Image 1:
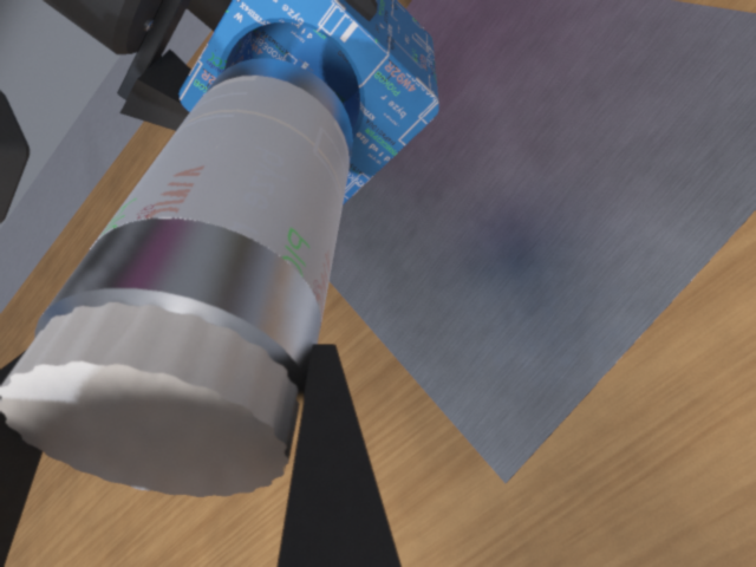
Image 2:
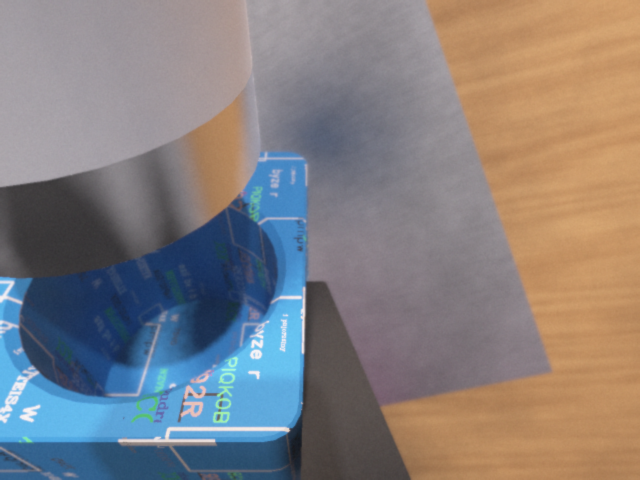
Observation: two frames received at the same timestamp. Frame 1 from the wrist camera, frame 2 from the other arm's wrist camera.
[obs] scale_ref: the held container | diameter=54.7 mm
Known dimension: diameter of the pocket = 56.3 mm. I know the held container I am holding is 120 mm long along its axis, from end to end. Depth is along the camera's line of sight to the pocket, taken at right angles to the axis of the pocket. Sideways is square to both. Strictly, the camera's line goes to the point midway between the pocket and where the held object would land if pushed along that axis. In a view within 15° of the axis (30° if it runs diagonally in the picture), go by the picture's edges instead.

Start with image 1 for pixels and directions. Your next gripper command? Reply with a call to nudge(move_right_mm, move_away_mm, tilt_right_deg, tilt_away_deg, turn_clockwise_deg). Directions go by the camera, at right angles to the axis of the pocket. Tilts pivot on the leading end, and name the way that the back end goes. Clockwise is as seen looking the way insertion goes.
nudge(-0.6, 0.0, 0, 0, 0)

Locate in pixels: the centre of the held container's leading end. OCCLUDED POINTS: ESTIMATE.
(278, 134)

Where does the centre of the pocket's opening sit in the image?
(291, 99)

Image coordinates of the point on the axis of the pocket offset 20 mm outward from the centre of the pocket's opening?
(282, 122)

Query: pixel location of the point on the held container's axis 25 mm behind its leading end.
(263, 171)

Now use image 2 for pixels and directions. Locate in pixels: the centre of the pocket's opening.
(153, 271)

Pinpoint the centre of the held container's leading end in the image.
(105, 163)

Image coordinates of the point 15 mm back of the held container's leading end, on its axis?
(68, 79)

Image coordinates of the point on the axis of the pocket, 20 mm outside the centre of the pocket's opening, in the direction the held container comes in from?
(123, 204)

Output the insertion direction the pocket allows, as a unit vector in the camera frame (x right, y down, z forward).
[0.00, 0.70, 0.72]

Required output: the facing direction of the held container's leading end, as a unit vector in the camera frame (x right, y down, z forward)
[0.00, 0.69, 0.72]

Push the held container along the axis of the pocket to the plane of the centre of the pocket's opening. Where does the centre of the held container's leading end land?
(153, 269)

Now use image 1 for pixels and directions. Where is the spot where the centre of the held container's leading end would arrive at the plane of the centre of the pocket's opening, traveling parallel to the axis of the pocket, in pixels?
(292, 99)
